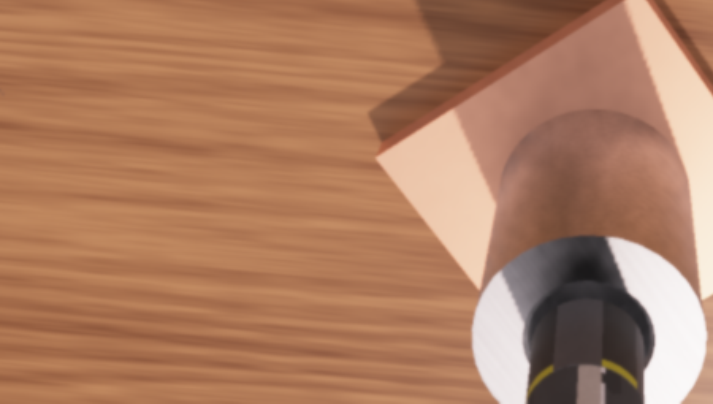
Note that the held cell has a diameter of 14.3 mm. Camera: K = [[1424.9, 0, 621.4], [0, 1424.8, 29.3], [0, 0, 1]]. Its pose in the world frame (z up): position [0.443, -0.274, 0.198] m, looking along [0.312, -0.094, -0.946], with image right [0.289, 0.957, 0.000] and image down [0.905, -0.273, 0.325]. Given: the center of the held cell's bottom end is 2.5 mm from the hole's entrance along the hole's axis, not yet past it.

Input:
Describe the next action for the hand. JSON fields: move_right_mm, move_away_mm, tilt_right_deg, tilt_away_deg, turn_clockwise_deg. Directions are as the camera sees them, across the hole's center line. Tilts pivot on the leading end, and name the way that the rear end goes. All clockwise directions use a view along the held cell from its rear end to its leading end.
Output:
{"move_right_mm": 0.1, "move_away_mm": 0.5, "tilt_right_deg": 0, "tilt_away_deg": 0, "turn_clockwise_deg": 0}
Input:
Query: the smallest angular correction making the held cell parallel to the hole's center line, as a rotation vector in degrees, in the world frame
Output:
[0, 0, 0]
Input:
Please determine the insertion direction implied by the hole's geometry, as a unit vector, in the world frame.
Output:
[0.00, 0.00, -1.00]
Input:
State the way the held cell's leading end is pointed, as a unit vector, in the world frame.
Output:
[0.00, 0.00, -1.00]
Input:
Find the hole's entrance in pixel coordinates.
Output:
(589, 340)
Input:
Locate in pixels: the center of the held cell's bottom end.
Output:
(587, 346)
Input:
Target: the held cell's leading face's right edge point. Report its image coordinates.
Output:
(643, 349)
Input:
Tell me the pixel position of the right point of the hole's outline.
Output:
(650, 342)
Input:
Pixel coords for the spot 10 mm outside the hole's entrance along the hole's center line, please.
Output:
(587, 383)
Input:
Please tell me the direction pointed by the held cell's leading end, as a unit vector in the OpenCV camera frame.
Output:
[0.00, -0.33, 0.95]
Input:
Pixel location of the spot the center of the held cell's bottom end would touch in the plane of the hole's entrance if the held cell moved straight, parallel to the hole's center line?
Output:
(588, 336)
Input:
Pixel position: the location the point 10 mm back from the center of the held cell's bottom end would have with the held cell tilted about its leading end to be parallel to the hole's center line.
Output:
(585, 391)
